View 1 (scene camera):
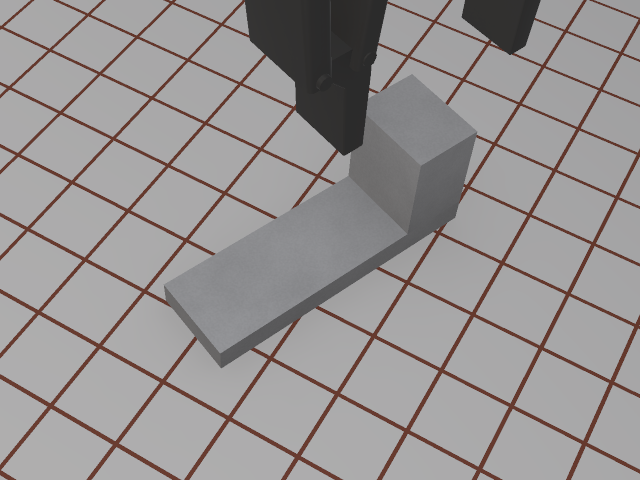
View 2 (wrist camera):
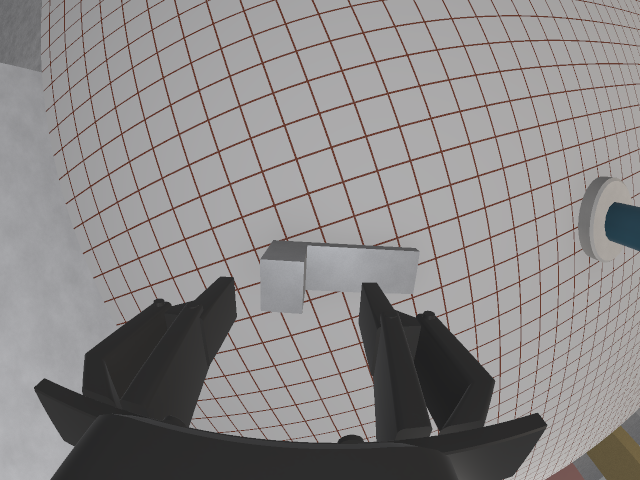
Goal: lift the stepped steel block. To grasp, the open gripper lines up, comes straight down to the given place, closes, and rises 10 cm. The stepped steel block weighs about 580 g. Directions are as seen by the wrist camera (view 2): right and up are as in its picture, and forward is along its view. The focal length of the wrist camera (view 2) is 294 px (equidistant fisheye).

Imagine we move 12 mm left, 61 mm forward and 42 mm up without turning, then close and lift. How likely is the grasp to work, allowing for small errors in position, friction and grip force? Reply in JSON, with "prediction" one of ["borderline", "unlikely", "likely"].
{"prediction": "unlikely"}
